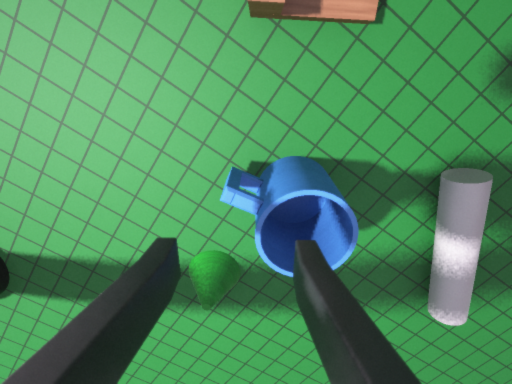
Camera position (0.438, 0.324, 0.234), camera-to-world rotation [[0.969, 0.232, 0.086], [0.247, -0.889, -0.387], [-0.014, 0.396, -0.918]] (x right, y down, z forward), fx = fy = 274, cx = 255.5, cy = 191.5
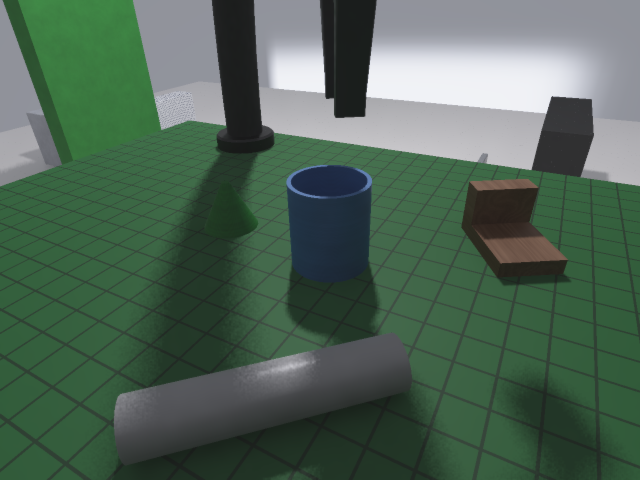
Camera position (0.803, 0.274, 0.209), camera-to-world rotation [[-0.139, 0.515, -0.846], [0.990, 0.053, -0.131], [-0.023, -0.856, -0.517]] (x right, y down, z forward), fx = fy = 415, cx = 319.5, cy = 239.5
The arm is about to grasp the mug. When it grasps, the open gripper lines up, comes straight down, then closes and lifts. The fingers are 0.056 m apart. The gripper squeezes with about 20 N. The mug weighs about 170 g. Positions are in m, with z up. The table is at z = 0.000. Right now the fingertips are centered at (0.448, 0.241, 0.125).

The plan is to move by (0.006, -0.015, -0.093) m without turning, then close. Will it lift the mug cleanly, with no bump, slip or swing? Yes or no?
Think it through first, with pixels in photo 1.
Open fingertips: (214, 203) and (282, 205)
Their height above the table: 0.032 m
Way in: clear.
The fingers overlap it by 0.045 m from their tips.
Width at the pads: 0.008 m
Once gripped, the pads press on it about 10° from head-on.
Weight: about 170 g
Center of mass: (291, 204), 0.026 m horizontally from the middle of where it's gripped
The pads can hold that.
Answer: Yes
